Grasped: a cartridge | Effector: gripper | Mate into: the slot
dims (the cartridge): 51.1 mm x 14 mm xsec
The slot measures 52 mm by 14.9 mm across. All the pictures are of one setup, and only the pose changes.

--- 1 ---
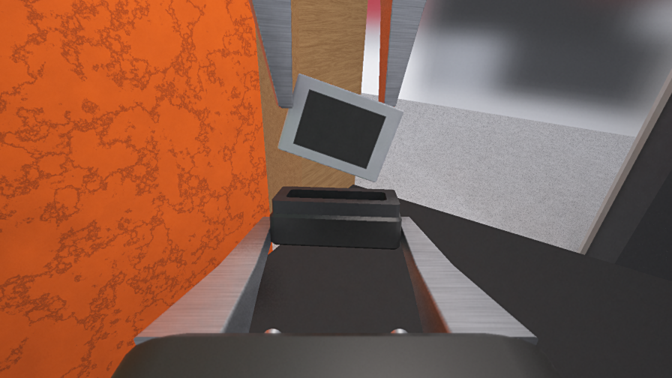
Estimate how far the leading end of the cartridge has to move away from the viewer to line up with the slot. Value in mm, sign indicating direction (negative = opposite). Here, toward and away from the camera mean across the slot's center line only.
3.5

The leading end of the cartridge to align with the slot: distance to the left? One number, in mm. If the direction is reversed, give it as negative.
-4.7

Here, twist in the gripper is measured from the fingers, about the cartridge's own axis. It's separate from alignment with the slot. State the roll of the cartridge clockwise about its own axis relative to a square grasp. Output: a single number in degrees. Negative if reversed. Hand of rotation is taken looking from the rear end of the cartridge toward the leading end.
22.2

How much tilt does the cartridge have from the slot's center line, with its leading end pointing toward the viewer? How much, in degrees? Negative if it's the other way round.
-2.0

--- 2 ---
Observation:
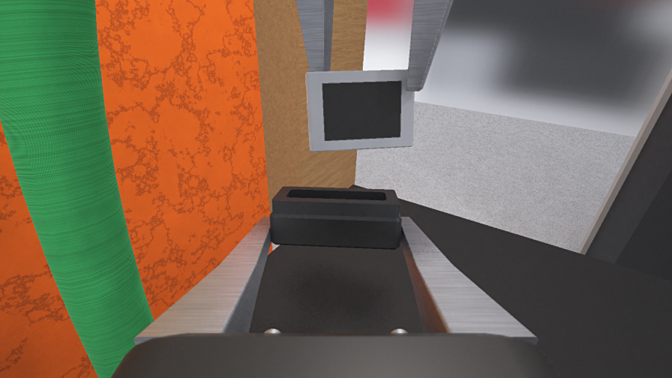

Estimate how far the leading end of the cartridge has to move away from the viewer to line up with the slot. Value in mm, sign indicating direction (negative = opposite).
0.0

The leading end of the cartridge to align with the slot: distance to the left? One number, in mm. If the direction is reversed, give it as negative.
11.7

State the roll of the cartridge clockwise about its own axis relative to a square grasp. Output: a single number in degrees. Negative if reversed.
-29.1

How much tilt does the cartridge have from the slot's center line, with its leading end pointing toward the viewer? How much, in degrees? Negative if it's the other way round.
0.1

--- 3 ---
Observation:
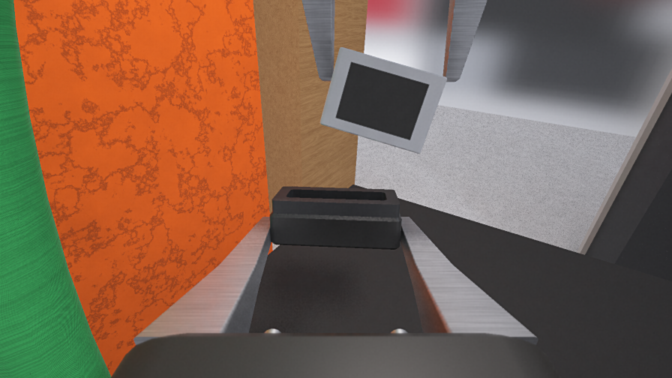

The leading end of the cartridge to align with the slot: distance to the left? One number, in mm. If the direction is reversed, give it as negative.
16.2

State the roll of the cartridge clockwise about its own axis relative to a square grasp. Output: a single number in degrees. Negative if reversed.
0.6

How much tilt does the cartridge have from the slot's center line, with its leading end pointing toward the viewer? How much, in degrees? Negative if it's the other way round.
1.3

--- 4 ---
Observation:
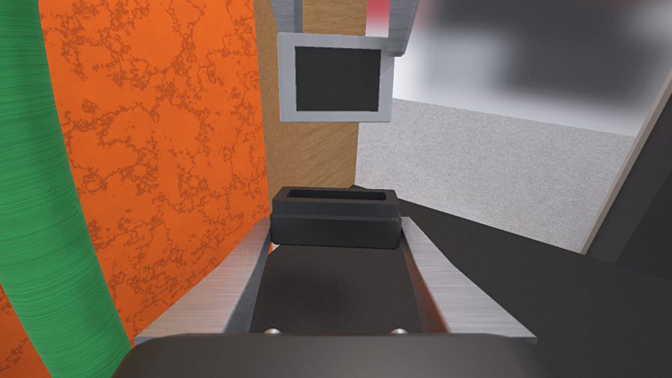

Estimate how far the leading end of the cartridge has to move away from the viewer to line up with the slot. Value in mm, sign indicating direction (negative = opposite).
8.7

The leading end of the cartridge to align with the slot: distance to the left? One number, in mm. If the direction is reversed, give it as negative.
-1.1

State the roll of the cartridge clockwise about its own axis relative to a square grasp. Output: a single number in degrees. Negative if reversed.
-28.4

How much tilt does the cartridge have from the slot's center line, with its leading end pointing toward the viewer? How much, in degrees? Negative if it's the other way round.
0.0

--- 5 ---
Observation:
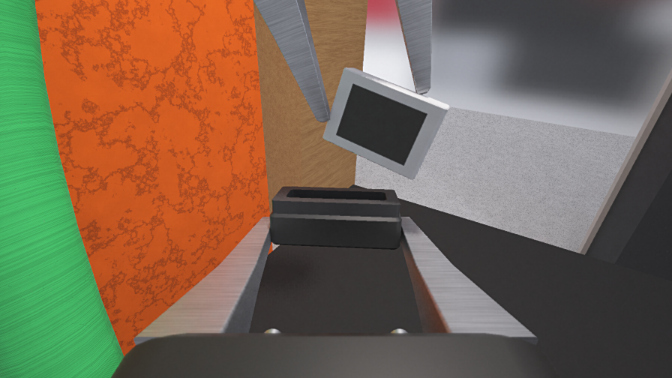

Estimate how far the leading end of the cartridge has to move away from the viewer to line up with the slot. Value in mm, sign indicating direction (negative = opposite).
-1.8

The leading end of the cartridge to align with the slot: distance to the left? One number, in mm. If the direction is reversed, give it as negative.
16.6

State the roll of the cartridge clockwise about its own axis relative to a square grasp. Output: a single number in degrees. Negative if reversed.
16.5

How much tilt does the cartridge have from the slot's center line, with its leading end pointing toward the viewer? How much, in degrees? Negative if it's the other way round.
-10.9

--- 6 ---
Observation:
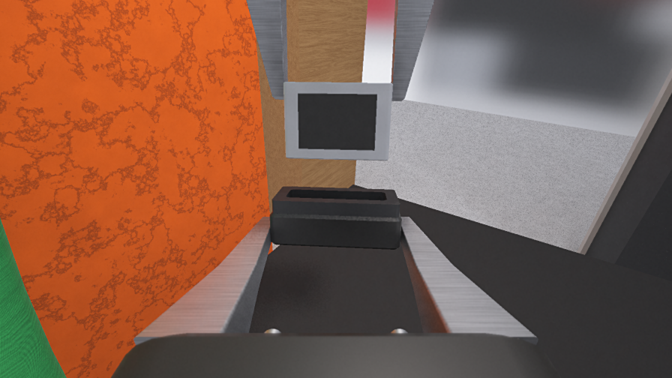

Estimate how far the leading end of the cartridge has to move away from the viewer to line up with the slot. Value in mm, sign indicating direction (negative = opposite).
0.0

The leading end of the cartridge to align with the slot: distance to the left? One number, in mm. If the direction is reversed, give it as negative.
0.0

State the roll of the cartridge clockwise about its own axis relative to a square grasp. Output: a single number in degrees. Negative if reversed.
0.0

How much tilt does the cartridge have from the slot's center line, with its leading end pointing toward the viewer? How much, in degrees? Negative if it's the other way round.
0.0

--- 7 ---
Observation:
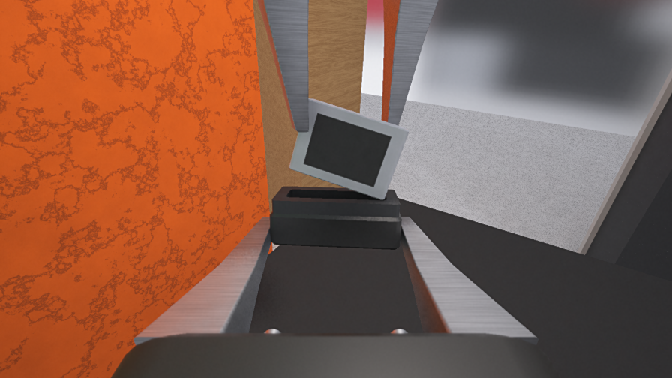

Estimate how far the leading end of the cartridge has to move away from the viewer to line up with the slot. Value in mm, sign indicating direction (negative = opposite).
0.0

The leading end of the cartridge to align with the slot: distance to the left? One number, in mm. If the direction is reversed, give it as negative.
0.3

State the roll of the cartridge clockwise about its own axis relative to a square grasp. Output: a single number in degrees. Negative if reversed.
28.2

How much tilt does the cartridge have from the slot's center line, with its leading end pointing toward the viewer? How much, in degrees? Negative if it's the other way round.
-1.5
